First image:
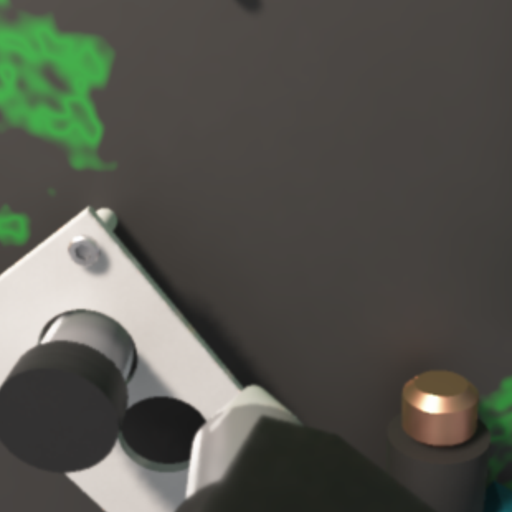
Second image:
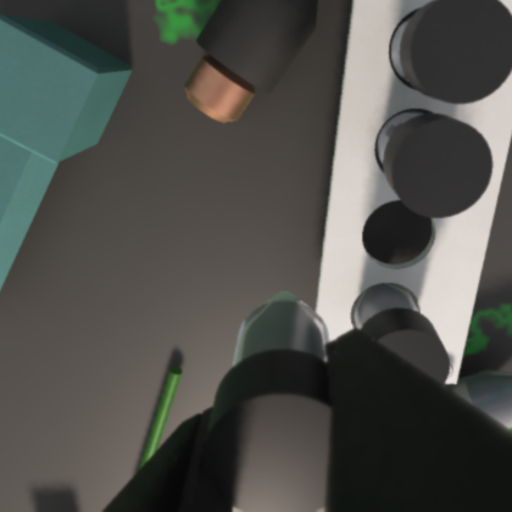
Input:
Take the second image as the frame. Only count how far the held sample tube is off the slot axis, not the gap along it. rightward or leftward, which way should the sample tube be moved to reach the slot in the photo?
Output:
rightward
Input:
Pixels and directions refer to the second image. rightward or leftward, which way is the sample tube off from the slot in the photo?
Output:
leftward
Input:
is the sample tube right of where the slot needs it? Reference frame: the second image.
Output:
no
